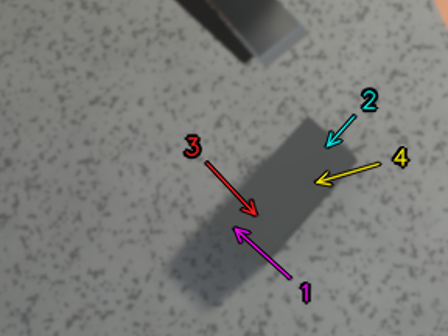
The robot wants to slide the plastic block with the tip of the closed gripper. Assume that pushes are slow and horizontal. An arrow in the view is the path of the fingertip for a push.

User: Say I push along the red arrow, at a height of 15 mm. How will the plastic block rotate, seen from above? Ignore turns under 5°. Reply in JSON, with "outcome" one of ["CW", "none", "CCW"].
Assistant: {"outcome": "CCW"}
